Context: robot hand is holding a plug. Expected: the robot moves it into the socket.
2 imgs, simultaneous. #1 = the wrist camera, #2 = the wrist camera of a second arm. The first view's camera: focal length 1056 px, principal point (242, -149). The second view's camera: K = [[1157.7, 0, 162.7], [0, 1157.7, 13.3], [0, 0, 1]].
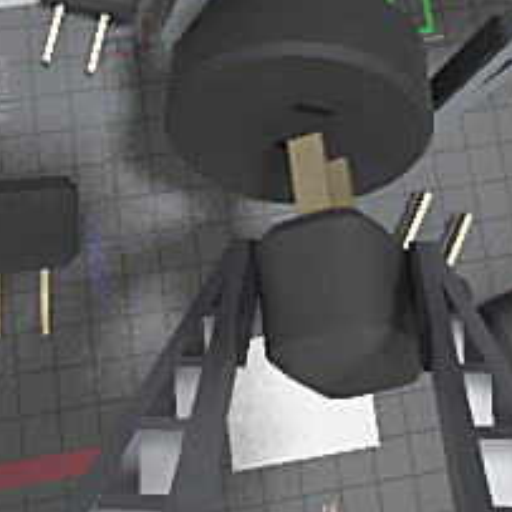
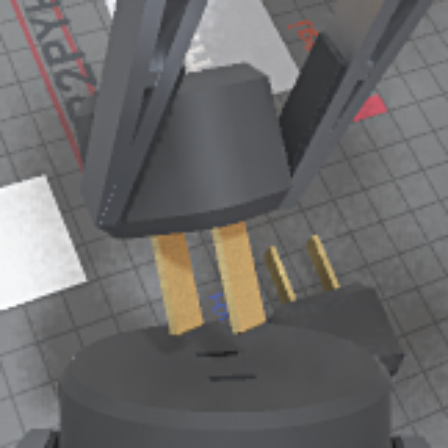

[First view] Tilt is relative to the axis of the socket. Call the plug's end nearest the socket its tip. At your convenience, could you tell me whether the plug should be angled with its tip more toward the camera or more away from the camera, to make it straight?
Away
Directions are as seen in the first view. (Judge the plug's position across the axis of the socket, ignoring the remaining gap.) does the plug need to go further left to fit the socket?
yes
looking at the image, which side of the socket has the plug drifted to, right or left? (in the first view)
right
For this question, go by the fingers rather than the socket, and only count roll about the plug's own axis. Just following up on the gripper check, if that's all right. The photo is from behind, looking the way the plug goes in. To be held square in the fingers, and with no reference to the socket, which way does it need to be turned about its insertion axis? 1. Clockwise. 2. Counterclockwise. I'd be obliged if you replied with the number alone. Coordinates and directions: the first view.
1
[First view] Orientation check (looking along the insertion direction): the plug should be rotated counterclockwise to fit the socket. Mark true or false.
False
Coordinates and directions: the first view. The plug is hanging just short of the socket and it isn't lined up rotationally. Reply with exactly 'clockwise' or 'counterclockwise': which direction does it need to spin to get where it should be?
clockwise
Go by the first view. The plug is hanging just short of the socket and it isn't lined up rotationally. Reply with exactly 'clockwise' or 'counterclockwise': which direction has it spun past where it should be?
counterclockwise
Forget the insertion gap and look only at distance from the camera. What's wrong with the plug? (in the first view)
Too close to the camera.
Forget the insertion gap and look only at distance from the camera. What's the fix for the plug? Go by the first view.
Move it away from the camera.
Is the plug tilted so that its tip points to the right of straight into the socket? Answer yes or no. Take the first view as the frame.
no
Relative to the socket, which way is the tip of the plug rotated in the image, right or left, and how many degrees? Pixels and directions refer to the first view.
Left, 8 degrees
